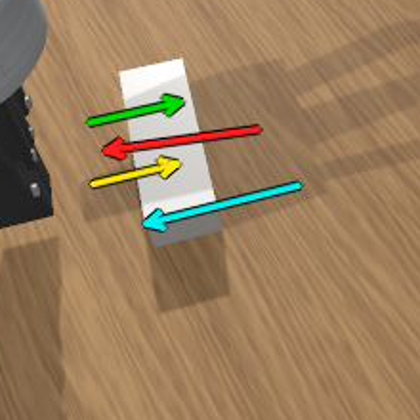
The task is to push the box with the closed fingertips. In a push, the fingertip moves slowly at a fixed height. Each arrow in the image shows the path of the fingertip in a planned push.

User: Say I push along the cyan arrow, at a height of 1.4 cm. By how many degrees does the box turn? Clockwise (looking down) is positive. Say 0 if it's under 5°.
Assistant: 43
